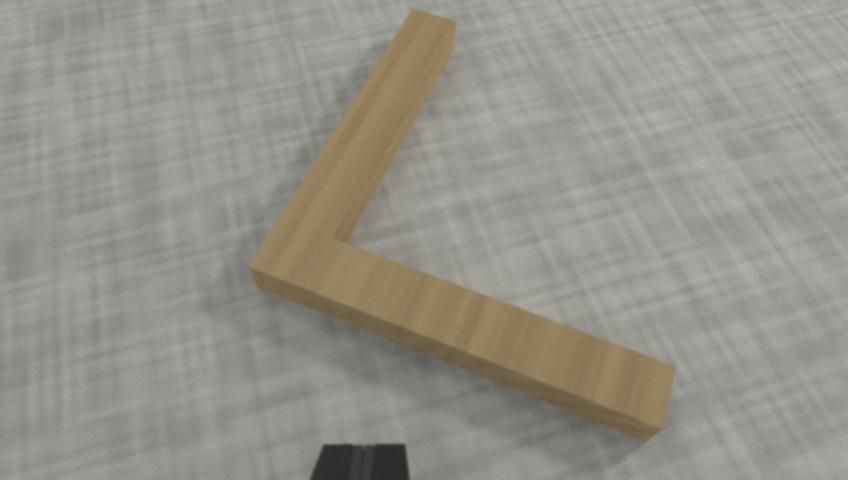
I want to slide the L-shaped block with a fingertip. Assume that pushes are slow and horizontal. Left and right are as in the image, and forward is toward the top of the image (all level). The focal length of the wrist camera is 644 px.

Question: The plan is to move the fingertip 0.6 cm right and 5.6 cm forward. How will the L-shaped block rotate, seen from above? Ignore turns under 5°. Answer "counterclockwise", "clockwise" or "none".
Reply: none

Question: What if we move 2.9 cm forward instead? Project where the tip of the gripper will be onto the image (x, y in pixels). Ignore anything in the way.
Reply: [370, 351]
